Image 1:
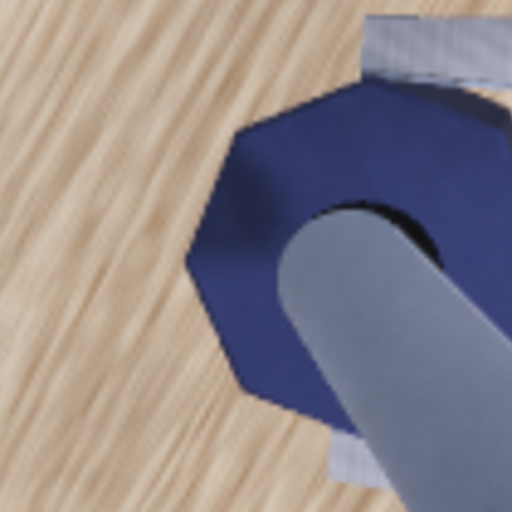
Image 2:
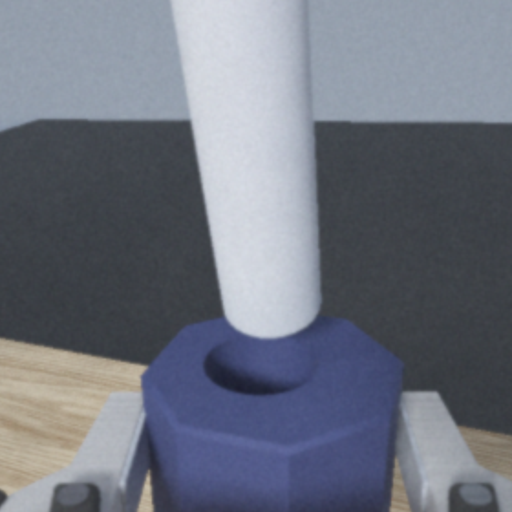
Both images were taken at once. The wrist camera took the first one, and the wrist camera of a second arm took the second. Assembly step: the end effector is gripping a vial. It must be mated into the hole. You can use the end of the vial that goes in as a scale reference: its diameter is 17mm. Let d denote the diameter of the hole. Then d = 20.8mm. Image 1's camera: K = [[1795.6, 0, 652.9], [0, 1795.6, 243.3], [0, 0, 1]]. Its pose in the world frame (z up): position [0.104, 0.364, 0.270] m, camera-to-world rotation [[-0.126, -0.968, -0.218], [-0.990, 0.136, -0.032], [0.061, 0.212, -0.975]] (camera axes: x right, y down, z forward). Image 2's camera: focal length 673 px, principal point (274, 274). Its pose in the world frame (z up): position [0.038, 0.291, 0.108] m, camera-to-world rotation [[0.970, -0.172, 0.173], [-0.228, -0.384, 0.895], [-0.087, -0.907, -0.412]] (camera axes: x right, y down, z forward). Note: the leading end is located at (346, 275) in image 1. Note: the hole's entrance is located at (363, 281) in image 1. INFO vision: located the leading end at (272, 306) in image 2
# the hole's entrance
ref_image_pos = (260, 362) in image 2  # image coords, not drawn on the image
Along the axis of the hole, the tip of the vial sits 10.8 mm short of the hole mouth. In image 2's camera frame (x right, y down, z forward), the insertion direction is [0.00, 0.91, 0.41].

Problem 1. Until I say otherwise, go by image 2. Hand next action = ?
Swing the vial's back end 4.6° right and 17.0° farther from the camera, pivoting on its leading end. Move the vial 2.2 mm left. Then guide it straight in.
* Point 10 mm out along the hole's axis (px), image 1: (355, 293)
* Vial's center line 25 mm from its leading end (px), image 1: (388, 329)
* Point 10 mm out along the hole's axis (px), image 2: (260, 313)
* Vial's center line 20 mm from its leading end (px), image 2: (262, 214)
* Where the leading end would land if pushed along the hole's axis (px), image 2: (272, 359)
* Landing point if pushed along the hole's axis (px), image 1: (354, 264)

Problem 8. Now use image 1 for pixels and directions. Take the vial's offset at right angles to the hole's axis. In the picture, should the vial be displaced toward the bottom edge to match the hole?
Yes

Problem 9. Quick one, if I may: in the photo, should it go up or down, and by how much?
Down, 2.3 mm
